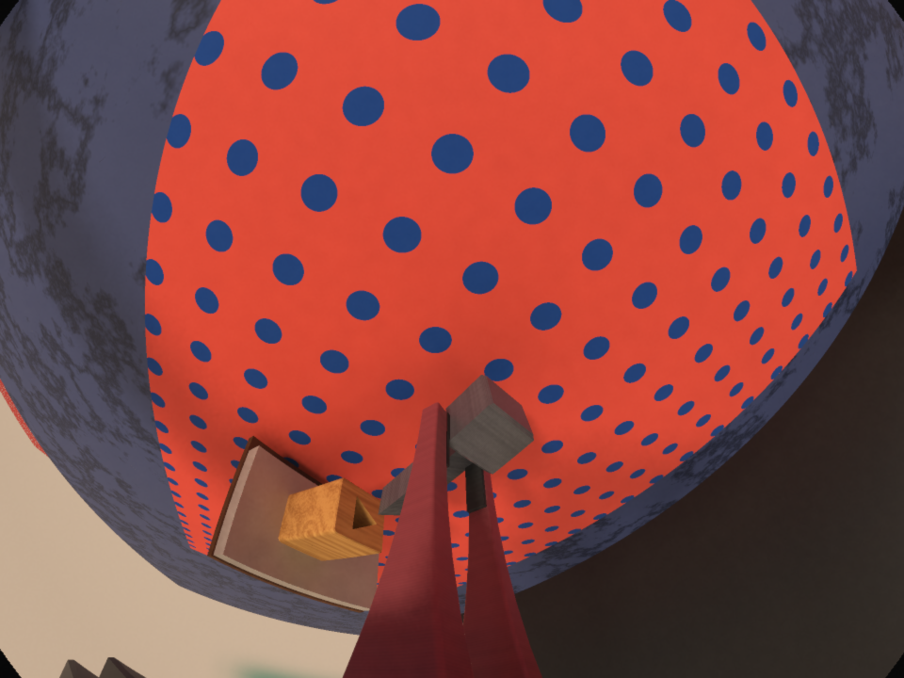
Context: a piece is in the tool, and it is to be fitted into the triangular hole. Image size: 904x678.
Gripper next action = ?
Swing the piece's back end 16.9° down in the image and 6.0° away from the camera, pivoting on its tip. Roll it 12.7° counterclockwise, as seen from its back end. Move the piece 1.0 mm down in the image and 0.8 mm towards the camera. Then guide it straight in.
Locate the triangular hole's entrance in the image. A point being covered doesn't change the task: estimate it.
x=362, y=516
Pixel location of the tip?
x=388, y=506
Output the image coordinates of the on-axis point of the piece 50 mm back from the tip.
x=489, y=421
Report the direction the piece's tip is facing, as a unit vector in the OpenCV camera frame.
[-0.67, 0.70, 0.23]
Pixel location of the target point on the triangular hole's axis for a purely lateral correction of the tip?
x=387, y=509
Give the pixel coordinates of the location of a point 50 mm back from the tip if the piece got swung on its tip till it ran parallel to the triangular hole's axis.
x=518, y=463
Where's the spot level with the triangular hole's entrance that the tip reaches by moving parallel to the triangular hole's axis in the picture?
x=362, y=513
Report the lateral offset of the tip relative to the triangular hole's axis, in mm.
1.3 mm
